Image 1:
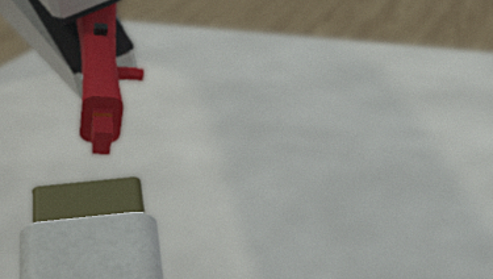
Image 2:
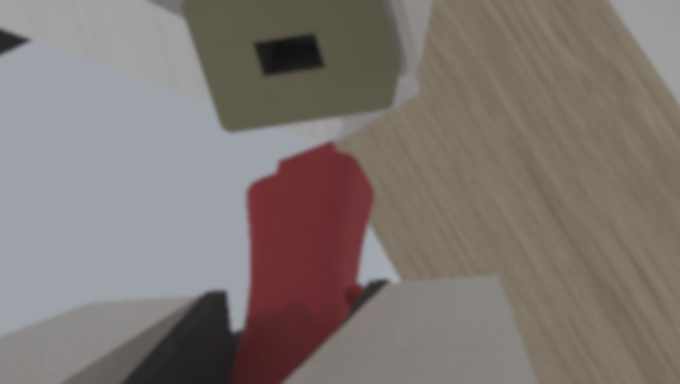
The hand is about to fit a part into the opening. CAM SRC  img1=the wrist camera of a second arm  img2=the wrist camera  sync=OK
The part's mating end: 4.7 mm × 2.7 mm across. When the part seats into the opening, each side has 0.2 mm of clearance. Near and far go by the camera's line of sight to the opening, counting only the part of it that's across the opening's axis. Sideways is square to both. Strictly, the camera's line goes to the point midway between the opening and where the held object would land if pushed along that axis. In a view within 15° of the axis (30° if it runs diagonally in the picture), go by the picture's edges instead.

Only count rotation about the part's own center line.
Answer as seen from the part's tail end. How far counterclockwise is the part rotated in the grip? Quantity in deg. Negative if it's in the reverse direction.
16
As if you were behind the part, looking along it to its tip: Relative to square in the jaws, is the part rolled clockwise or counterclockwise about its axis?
counterclockwise
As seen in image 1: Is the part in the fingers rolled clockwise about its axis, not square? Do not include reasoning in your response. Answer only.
yes
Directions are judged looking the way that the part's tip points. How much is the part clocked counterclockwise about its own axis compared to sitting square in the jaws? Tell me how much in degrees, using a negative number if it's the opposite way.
16
